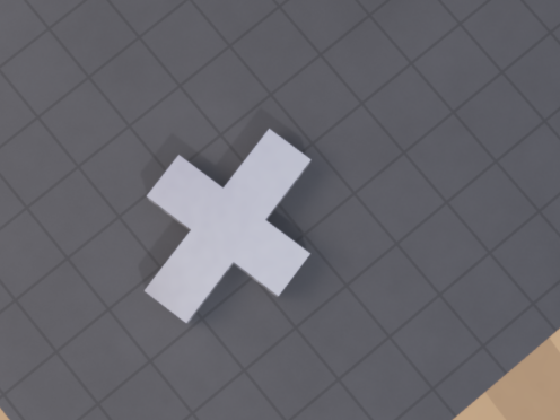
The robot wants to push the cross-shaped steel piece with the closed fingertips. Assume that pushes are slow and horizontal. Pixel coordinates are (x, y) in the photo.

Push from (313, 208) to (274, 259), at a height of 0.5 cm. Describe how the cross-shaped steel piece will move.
It slides, and turns clockwise by about 20° (seen from above).
